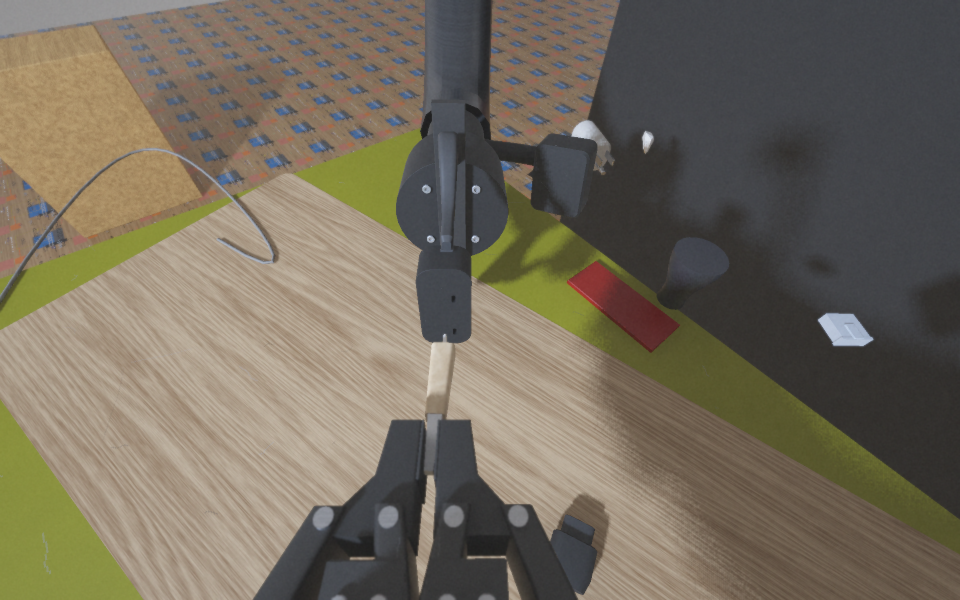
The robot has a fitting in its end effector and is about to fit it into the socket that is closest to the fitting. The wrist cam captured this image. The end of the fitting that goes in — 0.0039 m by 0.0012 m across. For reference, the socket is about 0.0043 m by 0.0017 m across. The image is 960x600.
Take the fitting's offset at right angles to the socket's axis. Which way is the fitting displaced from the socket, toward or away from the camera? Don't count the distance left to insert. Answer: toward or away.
toward
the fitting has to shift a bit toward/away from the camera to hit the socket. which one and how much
away, 4.7 mm
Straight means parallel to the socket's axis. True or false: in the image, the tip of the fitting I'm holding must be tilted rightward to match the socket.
False
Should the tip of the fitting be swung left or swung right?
It should be swung left.
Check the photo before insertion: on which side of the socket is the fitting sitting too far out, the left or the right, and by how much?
The left, 2.6 mm
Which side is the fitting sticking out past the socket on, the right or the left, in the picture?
left
